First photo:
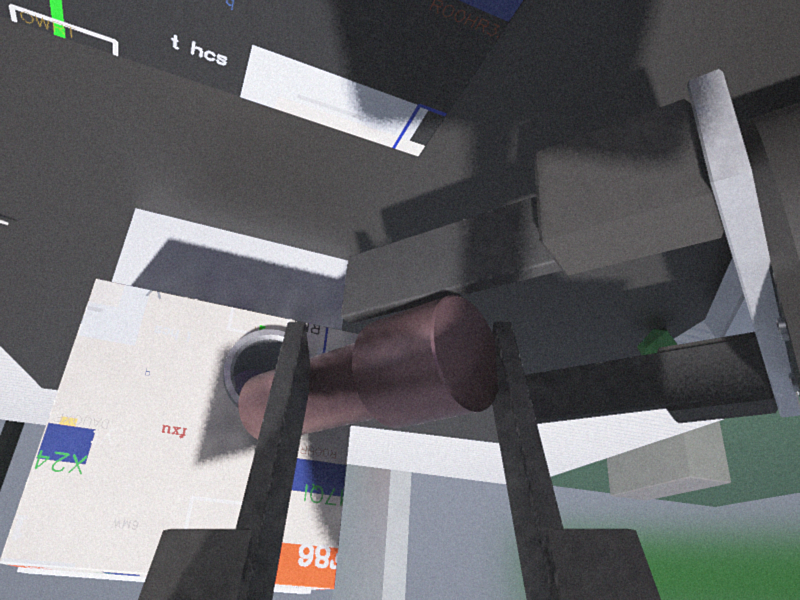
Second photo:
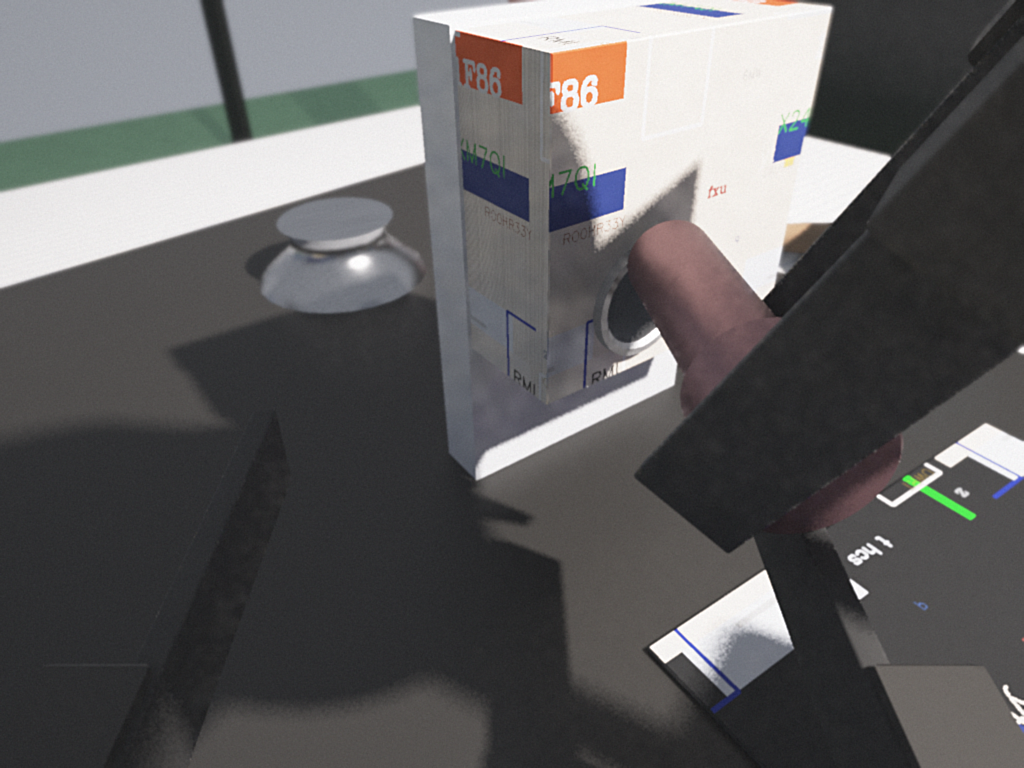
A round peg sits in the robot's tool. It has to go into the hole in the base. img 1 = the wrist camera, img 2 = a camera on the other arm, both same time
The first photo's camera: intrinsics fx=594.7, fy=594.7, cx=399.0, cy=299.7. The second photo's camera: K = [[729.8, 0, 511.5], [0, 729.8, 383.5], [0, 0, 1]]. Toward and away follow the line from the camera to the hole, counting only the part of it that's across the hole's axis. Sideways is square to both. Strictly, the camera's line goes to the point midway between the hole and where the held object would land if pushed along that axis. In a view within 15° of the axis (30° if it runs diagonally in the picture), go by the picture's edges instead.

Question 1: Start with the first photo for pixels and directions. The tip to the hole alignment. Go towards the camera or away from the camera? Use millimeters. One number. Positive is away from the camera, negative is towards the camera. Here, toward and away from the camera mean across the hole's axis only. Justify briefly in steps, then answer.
The first photo: tip at (266, 407), hole at (271, 372)
The second photo: tip at (669, 260), hole at (645, 302)
Let g be the gap along the axis, d the offset away from the first photo's camera, and s the offset to the right in the first photo
s ≈ 4.3 mm
In the first photo it looks -9.7 mm out along the axis: 0.35 g + 0.94 d - 0.03 s = -9.7
In the second photo it looks 0.1 mm out along the axis: 0.8 g + 0.16 d - 0.58 s = 0.1
Solving: g = 5.7 mm, d = -12.3 mm
Answer: 12.3
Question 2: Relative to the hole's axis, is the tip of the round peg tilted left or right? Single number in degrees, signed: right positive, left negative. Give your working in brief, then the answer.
Tip at (266, 407)
50 mm back along its center line: (392, 372)
If it were straight, that would be at (304, 350)
The difference has a component of 90.3 px right
At about 4.17 px/mm, that's 90.3 / 4.17 = 21.7 mm
Its rear end leans asin(21.7 / 50) = 26° that way, so its tip points left
Answer: -26
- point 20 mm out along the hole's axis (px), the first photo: (284, 350)
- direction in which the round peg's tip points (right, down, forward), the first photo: [-0.76, 0.28, 0.59]
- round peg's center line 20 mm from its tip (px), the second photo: (698, 302)
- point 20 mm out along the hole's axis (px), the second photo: (707, 335)
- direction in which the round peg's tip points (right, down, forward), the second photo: [-0.13, -0.58, 0.81]
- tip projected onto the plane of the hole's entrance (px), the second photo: (651, 252)
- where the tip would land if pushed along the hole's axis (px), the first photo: (263, 412)
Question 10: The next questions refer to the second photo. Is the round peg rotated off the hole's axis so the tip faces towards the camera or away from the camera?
away
